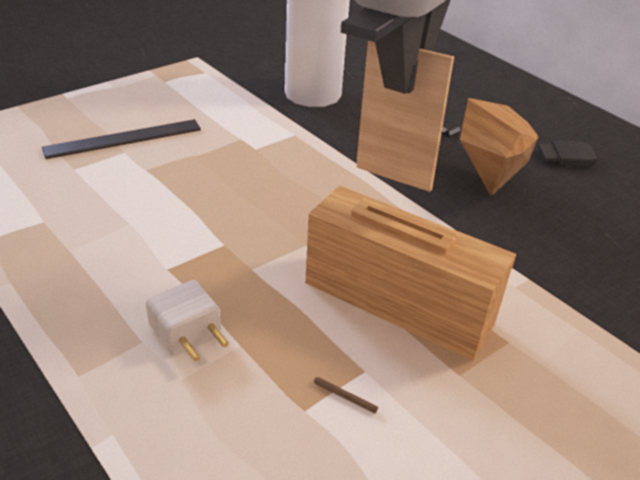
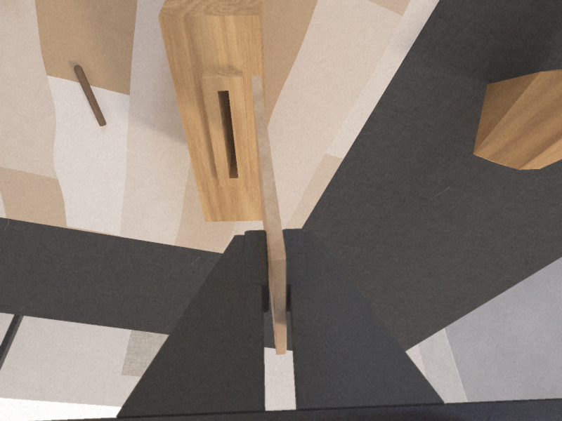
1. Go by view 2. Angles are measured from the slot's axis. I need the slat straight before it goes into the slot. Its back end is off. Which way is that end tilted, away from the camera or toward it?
Toward the camera.

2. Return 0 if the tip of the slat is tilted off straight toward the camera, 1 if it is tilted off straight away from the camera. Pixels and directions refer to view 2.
1

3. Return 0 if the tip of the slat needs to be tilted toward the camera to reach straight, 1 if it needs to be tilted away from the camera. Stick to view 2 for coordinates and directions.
0

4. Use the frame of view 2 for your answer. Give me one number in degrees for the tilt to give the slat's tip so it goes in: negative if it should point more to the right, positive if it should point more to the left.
-4°

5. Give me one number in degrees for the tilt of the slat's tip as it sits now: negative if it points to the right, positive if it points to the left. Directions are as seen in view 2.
+4°

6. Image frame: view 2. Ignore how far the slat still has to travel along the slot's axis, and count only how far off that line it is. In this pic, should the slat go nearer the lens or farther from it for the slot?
Farther

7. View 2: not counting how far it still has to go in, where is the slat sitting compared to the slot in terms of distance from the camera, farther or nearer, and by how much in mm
nearer, 18.5 mm

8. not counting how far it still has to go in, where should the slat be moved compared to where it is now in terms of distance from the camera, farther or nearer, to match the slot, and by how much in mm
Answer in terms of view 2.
farther, 18.5 mm

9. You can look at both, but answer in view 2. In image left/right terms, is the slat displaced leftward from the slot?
No
